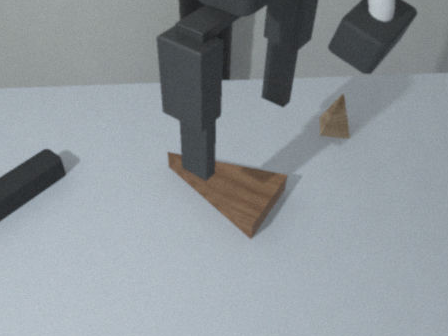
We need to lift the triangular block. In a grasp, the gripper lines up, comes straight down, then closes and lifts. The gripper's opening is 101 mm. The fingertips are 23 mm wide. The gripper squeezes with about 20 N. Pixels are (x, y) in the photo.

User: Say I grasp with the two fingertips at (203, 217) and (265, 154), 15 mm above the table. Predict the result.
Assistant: It's held firmly, and lifts cleanly.
